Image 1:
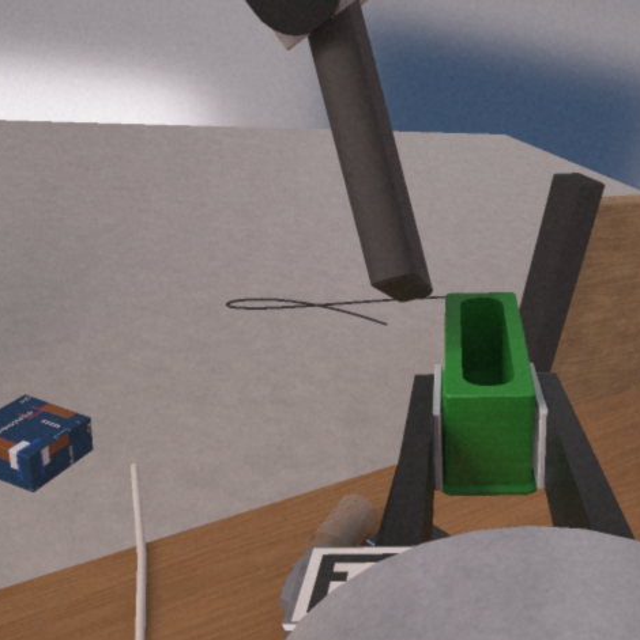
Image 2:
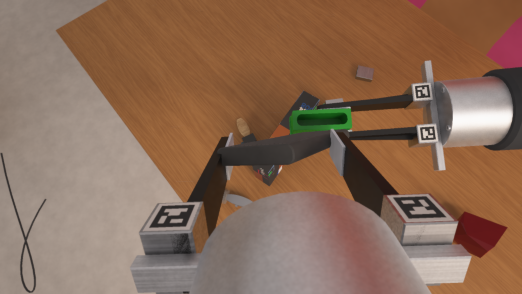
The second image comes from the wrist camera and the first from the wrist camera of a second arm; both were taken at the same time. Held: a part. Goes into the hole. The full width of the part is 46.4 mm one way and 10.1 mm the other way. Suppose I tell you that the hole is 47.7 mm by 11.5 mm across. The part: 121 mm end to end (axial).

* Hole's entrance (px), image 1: (484, 336)
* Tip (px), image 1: (406, 291)
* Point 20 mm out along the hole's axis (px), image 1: (485, 257)
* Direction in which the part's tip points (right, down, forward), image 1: [0.25, 0.97, 0.03]
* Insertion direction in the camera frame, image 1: [0.02, 0.86, 0.51]
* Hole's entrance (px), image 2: (322, 119)
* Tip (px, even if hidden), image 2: (323, 136)
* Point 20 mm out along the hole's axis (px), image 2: (326, 113)
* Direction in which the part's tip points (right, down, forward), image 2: [0.47, -0.12, 0.87]
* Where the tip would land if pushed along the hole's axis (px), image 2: (320, 138)
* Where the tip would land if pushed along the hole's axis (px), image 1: (408, 333)

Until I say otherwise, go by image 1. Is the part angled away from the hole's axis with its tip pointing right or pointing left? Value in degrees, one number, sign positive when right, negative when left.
13.0

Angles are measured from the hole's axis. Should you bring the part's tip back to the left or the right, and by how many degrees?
The left, 13.0°

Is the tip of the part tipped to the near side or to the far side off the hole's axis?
Near side

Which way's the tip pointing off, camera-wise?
Toward the camera.

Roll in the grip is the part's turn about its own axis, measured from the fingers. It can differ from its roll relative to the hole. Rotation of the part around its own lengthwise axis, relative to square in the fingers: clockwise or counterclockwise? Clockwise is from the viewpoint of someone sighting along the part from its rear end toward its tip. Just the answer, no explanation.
Counterclockwise

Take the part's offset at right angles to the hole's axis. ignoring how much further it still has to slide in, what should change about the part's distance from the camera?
make it closer

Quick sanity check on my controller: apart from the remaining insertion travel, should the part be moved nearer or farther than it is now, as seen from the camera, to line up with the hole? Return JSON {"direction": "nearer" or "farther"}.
{"direction": "nearer"}
